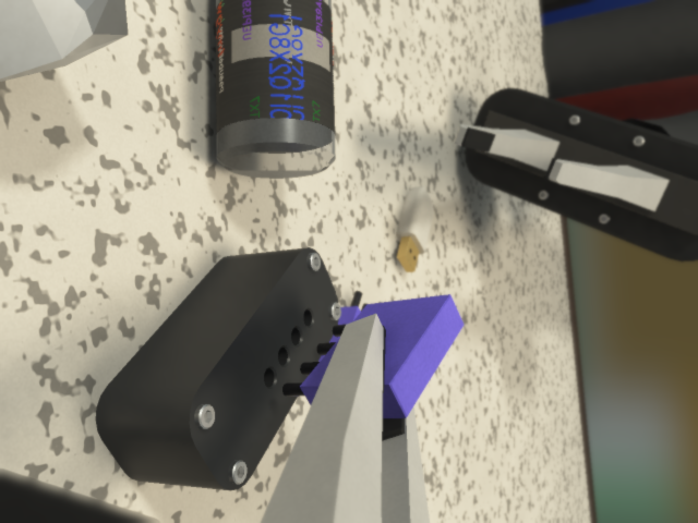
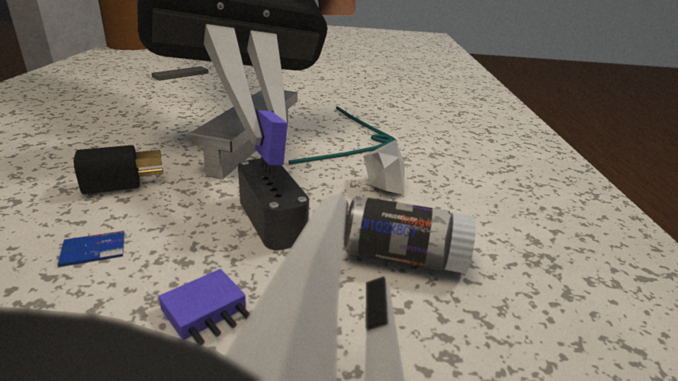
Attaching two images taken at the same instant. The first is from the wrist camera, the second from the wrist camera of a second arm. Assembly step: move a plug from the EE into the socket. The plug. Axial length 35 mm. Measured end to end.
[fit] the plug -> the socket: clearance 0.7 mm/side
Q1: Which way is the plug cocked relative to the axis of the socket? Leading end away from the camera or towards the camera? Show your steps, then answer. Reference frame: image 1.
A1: Leading end at x=312, y=358
30 mm back along its center line: x=410, y=353
If it were straight, that would be at x=422, y=357
The difference has a component of 9.5 px towards the camera
At about 1.72 px/mm, that's 9.5 / 1.72 = 5.5 mm
Its back end leans asin(5.5 / 30) = 11° that way, so its leading end points away from the camera
Answer: away
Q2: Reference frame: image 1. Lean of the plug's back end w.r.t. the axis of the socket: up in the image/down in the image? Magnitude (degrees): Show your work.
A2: Leading end at x=312, y=358
30 mm back along its center line: x=410, y=353
If it were straight, that would be at x=422, y=357
The difference has a component of 4.6 px up in the image
At about 4.4 px/mm, that's 4.6 / 4.4 = 1.0 mm
Its back end leans asin(1.0 / 30) = 2° that way, so its leading end points down in the image
Answer: up, 2°
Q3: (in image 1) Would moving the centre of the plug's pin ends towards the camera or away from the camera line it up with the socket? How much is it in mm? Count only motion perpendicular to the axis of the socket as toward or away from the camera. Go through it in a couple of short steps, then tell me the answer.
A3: Image 1: leading end at x=312, y=358, socket at x=290, y=346
Image 2: leading end at x=267, y=172, socket at x=271, y=186
Let g be the gap along the axis, d the offset away from image 1's camera, and s the offset downward in image 1
s ≈ 3.3 mm
In image 1 it looks 5.5 mm out along the axis: 0.83 g + 0.55 d - 0.01 s = 5.5
In image 2 it looks 8.5 mm out along the axis: 0.88 g - 0.45 d + 0.18 s = 8.5
Solving: g = 8.0 mm, d = -2.0 mm
Answer: away, 2.0 mm
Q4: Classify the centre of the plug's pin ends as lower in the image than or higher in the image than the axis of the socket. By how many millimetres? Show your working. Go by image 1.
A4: Leading end at x=312, y=358, socket at x=290, y=346
Gap along the axis ≈ 8.0 mm
Pushed straight in, it lands at x=286, y=359
Its miss has a component of 12.9 px down in the image
Scale that way ≈ 3.86 px/mm
Offset = 12.9 / 3.86 = 3.3 mm
Answer: lower, 3.3 mm
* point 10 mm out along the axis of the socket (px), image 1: x=323, y=345
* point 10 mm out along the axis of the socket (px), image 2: x=271, y=171
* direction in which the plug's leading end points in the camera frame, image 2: [-0.14, 0.94, 0.32]
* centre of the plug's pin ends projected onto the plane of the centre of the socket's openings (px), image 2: x=267, y=183
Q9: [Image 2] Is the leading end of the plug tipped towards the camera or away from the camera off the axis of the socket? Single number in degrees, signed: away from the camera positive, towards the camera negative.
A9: -9
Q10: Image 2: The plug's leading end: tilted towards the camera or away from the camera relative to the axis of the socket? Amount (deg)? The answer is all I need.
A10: towards, 9°
